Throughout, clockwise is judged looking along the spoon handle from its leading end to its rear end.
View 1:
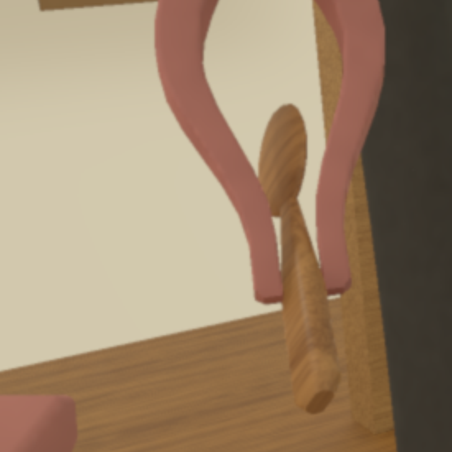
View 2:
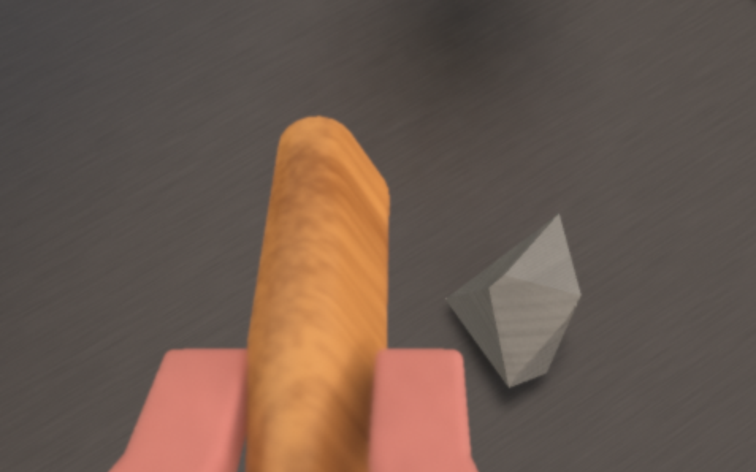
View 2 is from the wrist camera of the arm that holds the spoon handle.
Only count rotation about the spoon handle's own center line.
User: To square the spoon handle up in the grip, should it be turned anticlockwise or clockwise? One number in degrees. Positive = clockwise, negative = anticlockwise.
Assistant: -30
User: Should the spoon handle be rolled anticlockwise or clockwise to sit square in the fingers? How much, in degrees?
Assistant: anticlockwise, 30°
